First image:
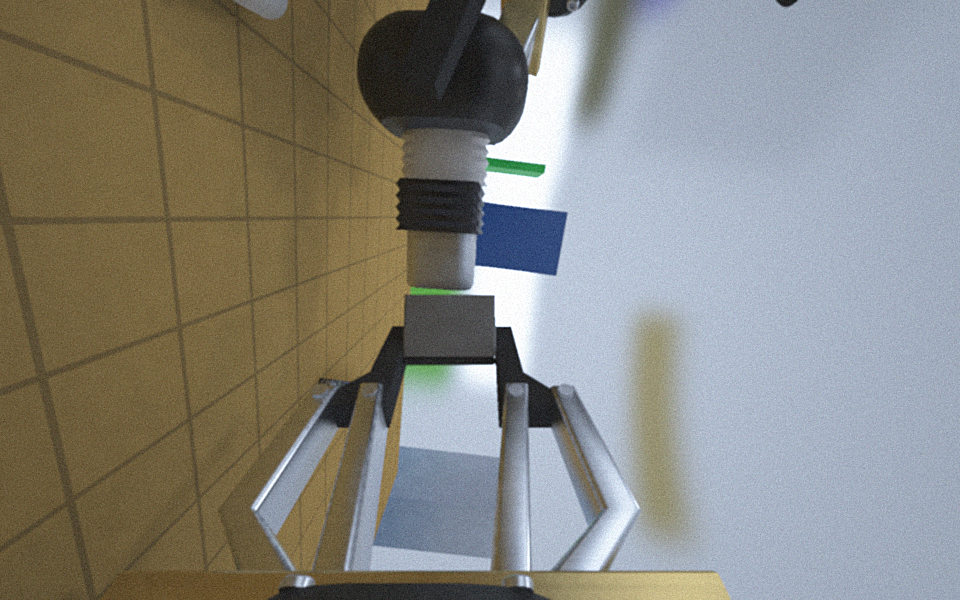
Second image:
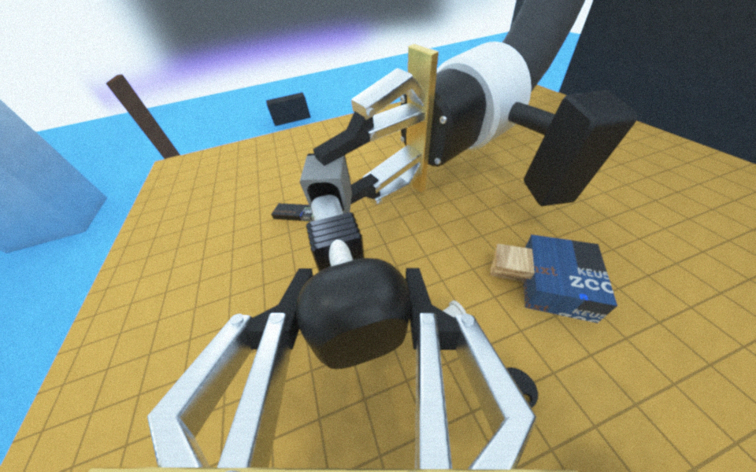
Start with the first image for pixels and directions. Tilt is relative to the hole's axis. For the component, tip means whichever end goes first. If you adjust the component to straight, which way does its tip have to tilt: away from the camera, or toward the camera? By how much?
Toward the camera, 19 degrees
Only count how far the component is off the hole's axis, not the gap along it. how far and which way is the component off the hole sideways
5 mm left
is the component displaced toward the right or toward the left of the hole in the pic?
toward the left
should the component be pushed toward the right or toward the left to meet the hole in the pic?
toward the right
